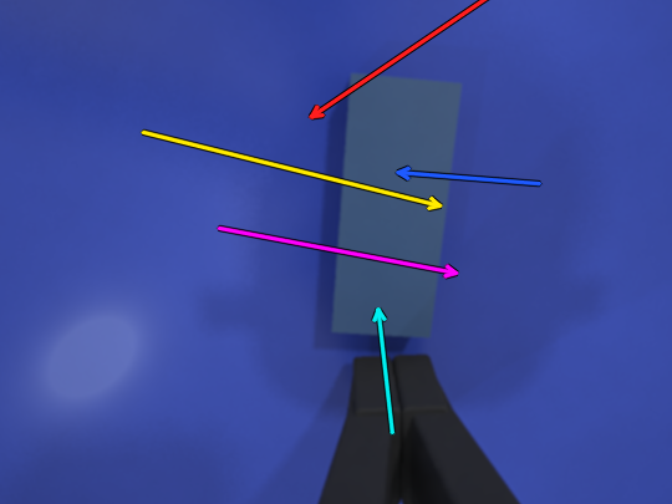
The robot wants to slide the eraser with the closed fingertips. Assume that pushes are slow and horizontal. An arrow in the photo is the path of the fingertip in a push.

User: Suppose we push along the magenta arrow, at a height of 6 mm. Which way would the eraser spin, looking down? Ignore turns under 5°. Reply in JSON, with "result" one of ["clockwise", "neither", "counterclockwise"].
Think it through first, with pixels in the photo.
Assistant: The push goes from (219, 228) to (456, 273).
In the photo, it goes mostly right.
The center of mass is at (390, 208).
The push's line passes below the center of mass.
Pushing right, below the center of mass, turns it counterclockwise.
Answer: {"result": "counterclockwise"}
